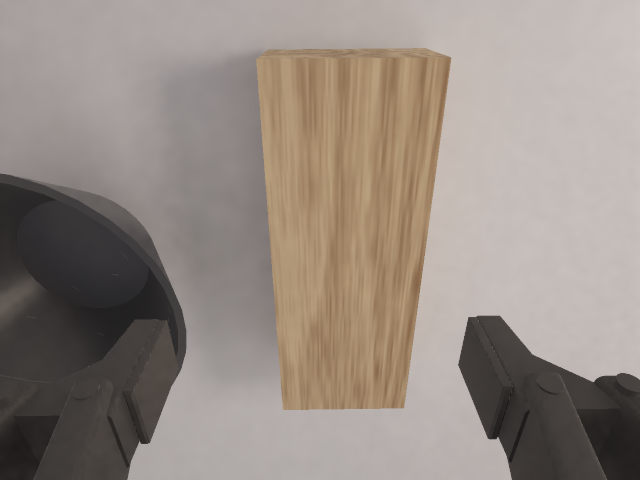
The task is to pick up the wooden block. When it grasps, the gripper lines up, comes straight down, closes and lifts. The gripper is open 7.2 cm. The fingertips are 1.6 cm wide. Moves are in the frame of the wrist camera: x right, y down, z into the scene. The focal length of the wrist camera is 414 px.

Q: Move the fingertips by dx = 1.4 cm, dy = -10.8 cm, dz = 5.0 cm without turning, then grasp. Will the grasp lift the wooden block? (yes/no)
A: no

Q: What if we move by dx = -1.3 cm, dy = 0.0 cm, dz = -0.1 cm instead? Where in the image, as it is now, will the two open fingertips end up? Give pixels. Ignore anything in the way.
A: (119, 345) and (411, 341)

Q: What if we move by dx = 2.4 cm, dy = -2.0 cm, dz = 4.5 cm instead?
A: (285, 257) and (485, 255)
